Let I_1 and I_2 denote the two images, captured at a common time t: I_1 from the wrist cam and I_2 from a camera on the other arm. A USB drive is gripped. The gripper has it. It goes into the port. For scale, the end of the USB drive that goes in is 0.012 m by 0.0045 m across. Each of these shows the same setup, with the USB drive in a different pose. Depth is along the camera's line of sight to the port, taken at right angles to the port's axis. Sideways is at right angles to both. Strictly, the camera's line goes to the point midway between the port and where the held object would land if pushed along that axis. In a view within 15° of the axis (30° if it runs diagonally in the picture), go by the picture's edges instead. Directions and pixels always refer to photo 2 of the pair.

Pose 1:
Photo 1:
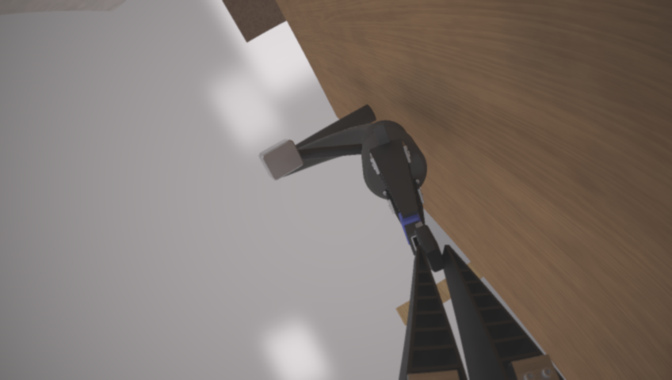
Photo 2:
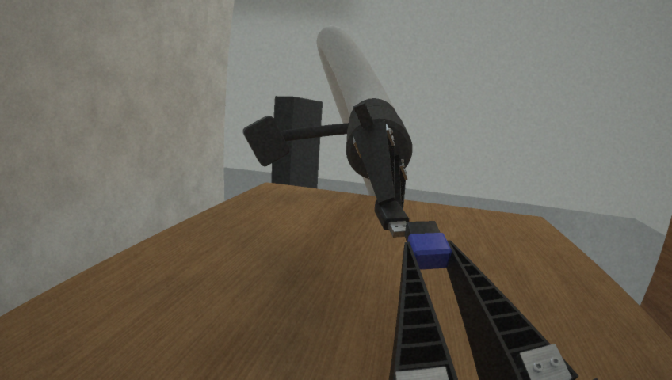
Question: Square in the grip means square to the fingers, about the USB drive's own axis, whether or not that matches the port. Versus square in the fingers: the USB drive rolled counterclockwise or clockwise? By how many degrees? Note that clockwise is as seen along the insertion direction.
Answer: 27 deg counterclockwise
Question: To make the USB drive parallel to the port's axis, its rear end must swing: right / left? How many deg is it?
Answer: 9 deg right
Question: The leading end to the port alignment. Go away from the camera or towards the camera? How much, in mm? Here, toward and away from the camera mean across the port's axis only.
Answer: 0.7 mm towards
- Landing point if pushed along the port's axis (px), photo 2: (402, 235)

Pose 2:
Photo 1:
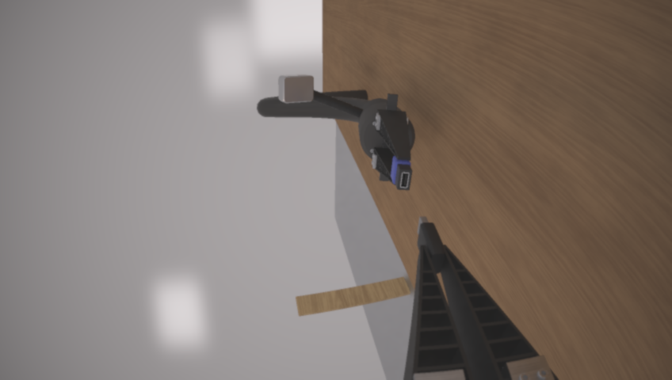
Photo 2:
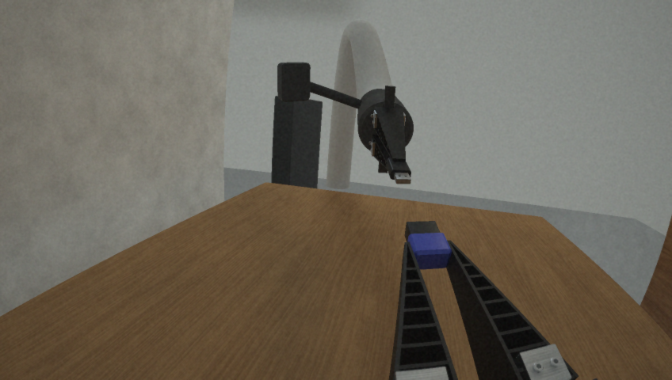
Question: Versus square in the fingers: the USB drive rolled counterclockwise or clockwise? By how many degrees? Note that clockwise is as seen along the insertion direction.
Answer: 0 deg
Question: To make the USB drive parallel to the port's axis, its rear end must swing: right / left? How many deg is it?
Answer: 0 deg
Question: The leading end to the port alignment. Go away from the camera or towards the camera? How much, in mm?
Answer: 1.8 mm towards
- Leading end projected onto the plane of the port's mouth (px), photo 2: (423, 229)
